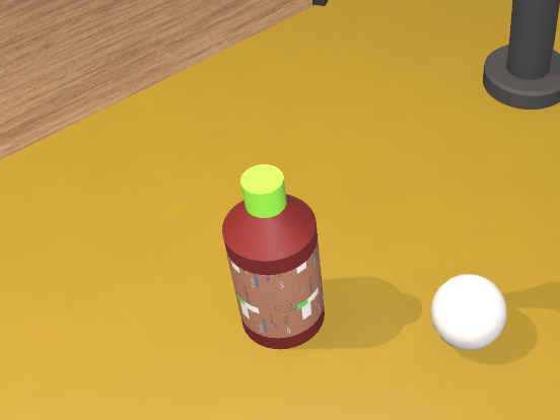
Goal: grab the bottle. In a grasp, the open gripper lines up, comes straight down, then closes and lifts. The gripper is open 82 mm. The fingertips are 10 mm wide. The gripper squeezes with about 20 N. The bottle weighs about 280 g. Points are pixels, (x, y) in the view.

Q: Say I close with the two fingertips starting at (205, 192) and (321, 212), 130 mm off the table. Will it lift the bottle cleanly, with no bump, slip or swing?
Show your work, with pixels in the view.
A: Way in: clear.
The fingers overlap it by 19 mm from their tips.
Width at the pads: 27 mm
Once gripped, the pads press on it head-on.
Weight: about 280 g
Center of mass: (275, 265), 3 mm horizontally from the middle of where it's gripped
The pads can hold that.
Answer: Yes.
